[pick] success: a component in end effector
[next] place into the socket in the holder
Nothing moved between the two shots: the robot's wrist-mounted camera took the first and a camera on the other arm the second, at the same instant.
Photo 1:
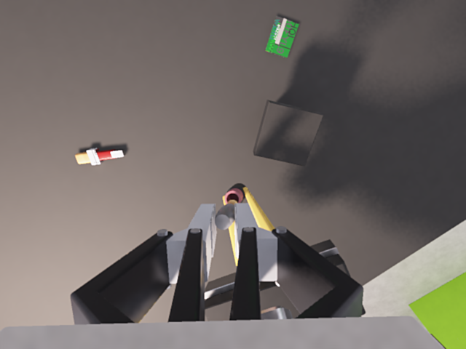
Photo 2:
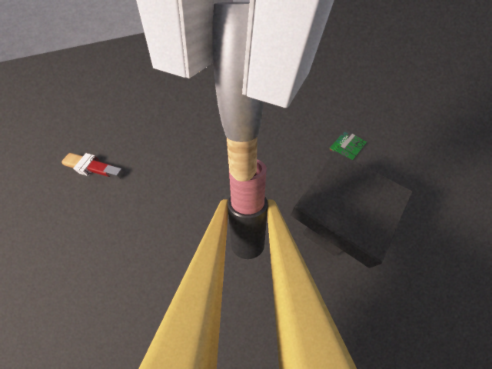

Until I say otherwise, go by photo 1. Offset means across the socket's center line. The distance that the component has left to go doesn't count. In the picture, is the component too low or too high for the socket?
It's too low in the picture.
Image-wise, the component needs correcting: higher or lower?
Higher
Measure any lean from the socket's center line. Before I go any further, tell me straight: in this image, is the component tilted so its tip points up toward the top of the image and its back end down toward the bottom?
Yes
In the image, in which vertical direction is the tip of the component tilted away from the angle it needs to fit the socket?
Up
